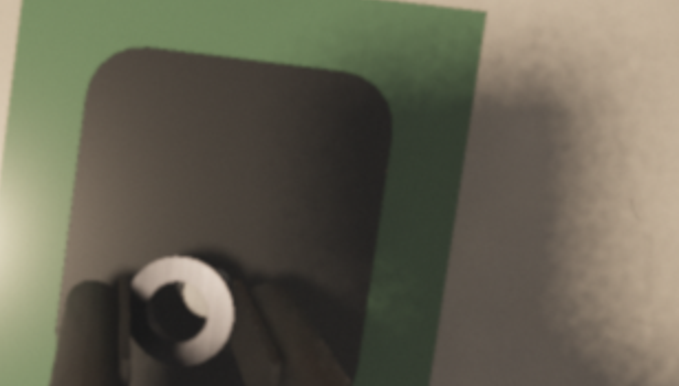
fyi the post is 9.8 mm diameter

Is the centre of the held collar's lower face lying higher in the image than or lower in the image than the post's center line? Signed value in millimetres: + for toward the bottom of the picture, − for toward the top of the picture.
2.8

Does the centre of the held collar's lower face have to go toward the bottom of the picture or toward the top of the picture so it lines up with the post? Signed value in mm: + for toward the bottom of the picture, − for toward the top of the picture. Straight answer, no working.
-2.8

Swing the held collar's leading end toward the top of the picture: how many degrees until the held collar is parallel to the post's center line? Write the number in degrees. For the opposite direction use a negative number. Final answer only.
0

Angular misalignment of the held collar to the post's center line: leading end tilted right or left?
right

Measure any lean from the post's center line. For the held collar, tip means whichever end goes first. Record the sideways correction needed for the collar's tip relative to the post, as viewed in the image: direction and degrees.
Left, 16°
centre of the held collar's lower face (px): (182, 308)
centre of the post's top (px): (208, 291)
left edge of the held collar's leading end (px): (131, 306)
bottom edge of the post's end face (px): (208, 316)
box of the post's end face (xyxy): [184, 267, 233, 316]
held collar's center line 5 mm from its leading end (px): (177, 311)
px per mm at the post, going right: 5.0
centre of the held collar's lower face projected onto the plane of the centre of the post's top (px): (180, 305)
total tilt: 16 degrees
